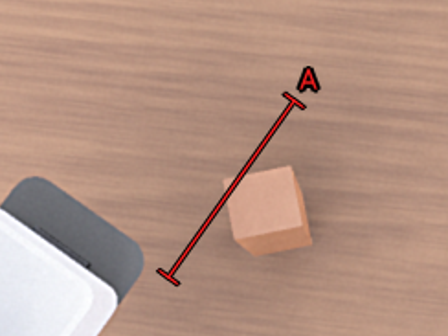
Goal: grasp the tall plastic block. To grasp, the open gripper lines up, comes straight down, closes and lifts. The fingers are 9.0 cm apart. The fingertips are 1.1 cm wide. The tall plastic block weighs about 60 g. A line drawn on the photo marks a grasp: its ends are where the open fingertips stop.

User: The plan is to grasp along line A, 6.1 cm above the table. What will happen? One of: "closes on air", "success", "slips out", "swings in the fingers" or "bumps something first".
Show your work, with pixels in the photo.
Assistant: Open fingertips: [168, 277] and [294, 100]
Way in: clear.
The fingers overlap it by 4.4 cm from their tips.
They meet a corner or a slope.
That's too steep for friction to hold.
Answer: slips out
